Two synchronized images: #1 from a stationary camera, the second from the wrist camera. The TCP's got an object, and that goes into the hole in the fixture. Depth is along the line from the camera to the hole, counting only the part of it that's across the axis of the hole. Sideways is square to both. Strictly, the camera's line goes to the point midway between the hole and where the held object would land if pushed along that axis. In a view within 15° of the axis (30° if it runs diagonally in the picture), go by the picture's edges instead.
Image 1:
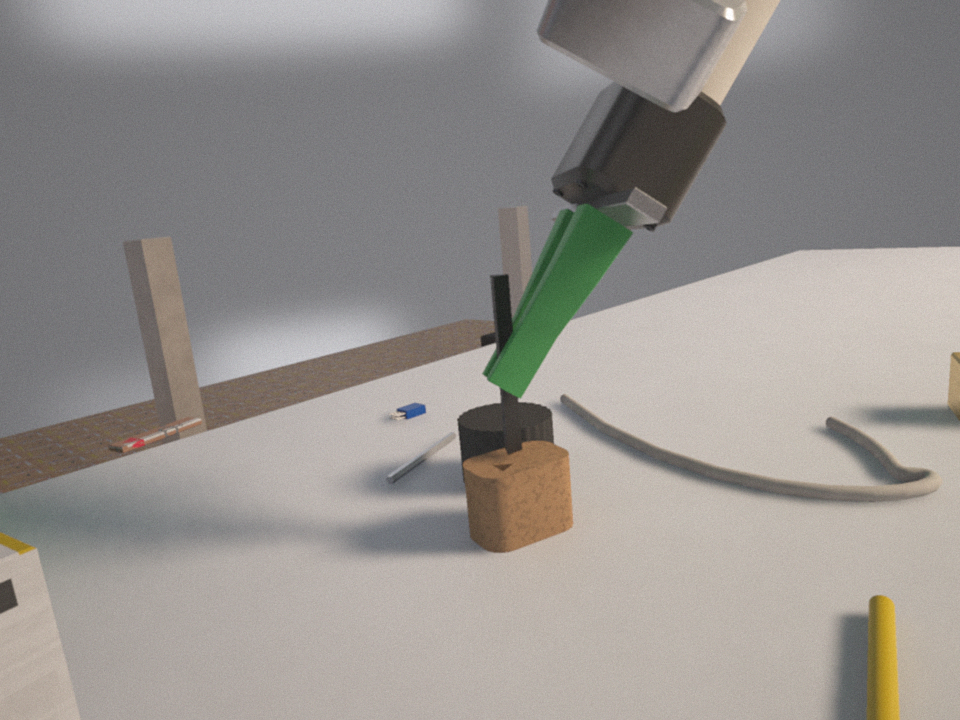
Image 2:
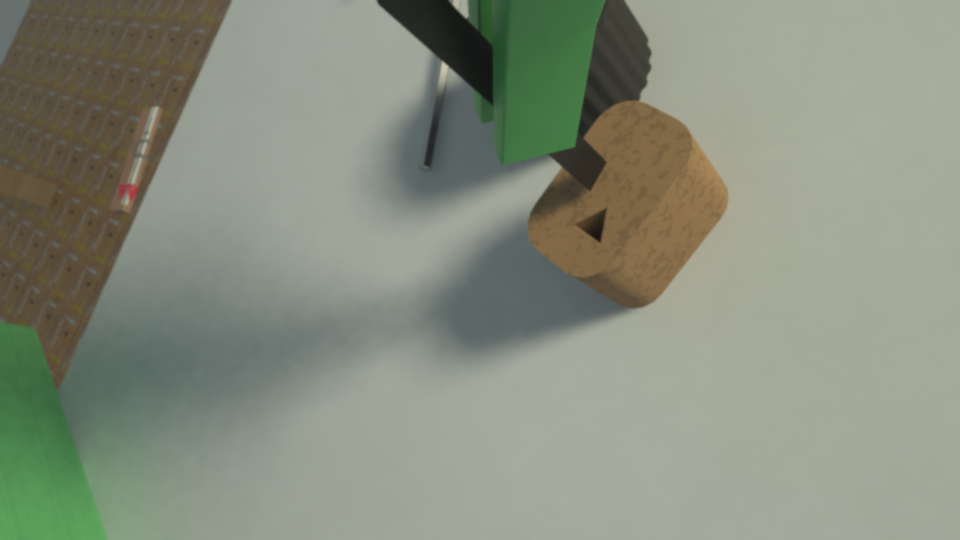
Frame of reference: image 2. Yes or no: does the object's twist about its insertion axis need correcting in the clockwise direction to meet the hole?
No

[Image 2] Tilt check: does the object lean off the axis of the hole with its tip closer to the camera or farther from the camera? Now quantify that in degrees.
0 degrees

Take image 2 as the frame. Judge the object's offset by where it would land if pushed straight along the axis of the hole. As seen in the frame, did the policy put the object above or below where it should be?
Above

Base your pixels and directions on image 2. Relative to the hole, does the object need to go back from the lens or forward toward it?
Forward toward the lens, 9 mm.
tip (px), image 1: (511, 451)
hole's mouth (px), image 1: (502, 466)
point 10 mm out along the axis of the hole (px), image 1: (500, 442)
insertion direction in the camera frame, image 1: [0.09, 0.97, 0.22]
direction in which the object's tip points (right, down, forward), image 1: [0.09, 0.97, 0.22]
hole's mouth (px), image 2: (593, 225)
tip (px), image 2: (591, 174)
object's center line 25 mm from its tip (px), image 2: (540, 126)
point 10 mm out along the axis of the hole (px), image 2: (574, 209)
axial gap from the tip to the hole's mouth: 2 mm
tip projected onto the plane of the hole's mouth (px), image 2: (594, 177)
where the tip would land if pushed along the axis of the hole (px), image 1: (512, 455)
